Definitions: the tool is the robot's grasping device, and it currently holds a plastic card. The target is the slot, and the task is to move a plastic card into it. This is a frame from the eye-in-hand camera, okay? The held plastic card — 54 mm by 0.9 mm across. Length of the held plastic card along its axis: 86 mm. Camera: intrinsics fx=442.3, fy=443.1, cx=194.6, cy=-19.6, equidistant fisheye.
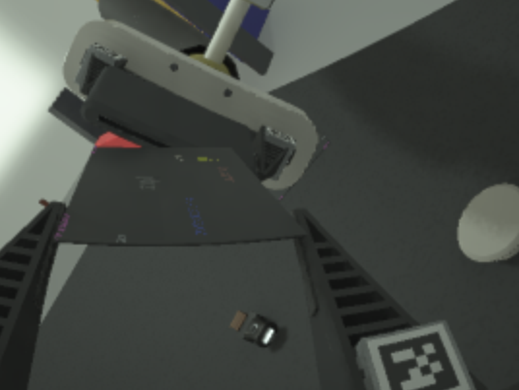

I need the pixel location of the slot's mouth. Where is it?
(161, 146)
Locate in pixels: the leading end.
(162, 148)
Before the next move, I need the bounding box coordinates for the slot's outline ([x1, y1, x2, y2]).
[97, 115, 223, 173]
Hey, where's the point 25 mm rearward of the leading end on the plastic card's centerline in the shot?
(166, 166)
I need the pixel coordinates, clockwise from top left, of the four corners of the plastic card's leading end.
(97, 145), (226, 147), (226, 149), (97, 148)
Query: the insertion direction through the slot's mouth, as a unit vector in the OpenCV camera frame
[0.03, -0.20, 0.98]
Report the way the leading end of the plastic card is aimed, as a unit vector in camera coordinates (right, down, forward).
[-0.12, 0.13, 0.98]
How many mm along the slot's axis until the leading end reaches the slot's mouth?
5 mm
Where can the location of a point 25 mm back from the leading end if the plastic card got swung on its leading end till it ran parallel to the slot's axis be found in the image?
(155, 187)
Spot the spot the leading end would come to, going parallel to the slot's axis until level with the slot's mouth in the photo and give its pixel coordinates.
(164, 141)
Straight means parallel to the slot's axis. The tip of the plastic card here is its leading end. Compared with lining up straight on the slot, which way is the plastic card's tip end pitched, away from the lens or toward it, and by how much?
Away from the lens, 20°
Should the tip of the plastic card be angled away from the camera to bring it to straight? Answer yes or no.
no
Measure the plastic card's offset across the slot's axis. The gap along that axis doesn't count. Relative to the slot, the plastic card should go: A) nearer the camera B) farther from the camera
B
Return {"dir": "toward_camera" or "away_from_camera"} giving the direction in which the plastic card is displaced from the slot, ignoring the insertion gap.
{"dir": "toward_camera"}
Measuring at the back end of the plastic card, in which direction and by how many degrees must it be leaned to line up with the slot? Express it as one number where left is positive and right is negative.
+5°
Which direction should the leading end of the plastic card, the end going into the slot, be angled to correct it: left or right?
right
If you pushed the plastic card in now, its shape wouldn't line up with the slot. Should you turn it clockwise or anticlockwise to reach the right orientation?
Turn it clockwise.
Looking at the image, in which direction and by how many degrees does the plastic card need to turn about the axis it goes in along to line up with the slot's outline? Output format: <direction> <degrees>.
clockwise 24
